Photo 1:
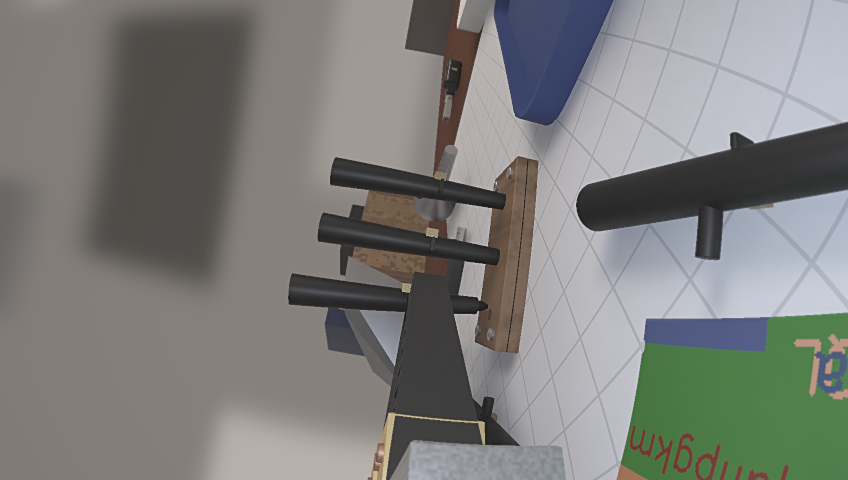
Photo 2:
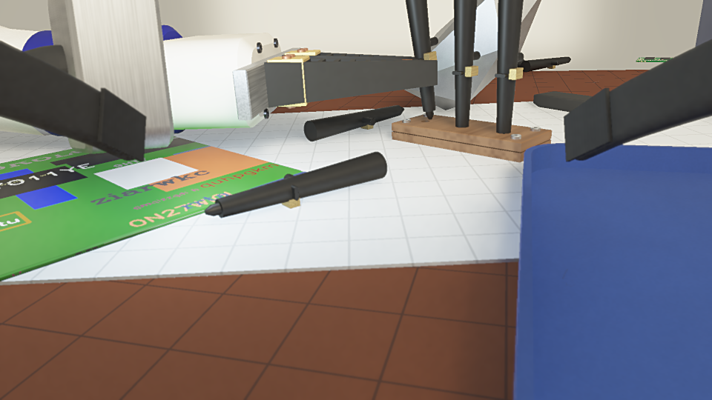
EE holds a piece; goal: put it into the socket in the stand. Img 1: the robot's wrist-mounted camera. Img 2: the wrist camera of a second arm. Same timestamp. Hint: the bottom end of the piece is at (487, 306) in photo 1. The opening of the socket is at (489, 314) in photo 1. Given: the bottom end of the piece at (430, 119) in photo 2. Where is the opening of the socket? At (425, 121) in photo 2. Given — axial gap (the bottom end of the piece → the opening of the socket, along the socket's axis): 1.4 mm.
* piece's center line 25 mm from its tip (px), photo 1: (423, 302)
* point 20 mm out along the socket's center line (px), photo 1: (438, 307)
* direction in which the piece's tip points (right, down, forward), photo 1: [0.97, 0.11, 0.20]
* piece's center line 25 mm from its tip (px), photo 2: (424, 70)
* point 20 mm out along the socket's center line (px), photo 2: (425, 82)
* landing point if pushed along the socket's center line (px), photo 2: (430, 121)
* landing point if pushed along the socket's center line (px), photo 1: (490, 306)

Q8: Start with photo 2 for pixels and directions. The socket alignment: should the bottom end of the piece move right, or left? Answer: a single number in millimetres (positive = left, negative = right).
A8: 2.6

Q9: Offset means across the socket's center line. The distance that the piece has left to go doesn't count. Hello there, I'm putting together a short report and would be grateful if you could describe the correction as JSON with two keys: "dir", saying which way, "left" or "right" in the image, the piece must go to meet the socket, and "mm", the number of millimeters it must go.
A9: {"dir": "left", "mm": 2.6}

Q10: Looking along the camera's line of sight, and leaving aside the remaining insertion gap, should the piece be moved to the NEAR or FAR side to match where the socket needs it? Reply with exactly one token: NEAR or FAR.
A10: FAR

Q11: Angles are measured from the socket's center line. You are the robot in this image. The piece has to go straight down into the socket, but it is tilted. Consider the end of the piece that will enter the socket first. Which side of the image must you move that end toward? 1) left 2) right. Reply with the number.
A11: 1

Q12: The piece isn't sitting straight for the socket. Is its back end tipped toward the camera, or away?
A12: Toward

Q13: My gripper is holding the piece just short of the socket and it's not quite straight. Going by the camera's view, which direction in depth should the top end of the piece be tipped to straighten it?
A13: Away from the camera
